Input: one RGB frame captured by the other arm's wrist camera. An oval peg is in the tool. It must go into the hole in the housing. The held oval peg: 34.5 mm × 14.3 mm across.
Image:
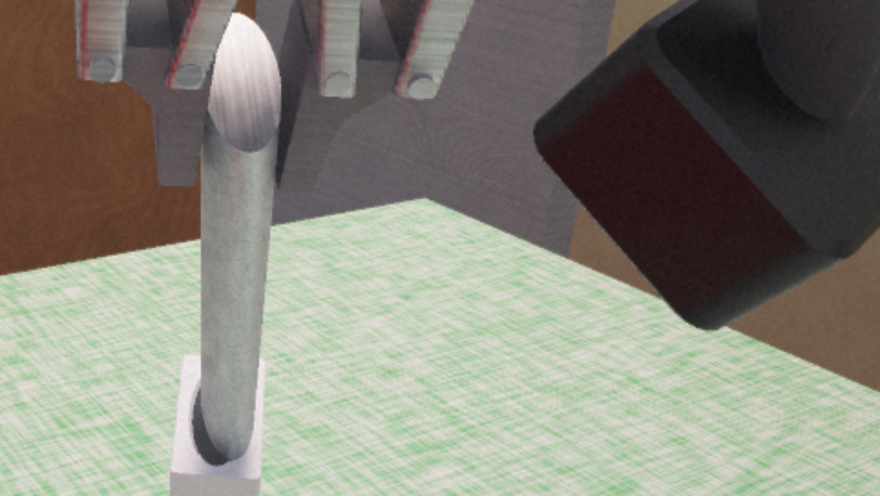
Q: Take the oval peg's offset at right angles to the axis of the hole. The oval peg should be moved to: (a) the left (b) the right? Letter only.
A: a
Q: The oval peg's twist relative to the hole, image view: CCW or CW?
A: CCW
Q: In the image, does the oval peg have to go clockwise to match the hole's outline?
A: Yes.
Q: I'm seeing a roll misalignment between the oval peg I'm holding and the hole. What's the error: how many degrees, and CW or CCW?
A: 9.2° CCW
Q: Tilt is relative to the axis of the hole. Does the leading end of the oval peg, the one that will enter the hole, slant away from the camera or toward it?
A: away
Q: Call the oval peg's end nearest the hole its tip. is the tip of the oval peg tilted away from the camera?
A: yes
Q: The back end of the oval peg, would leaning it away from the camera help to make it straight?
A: Yes
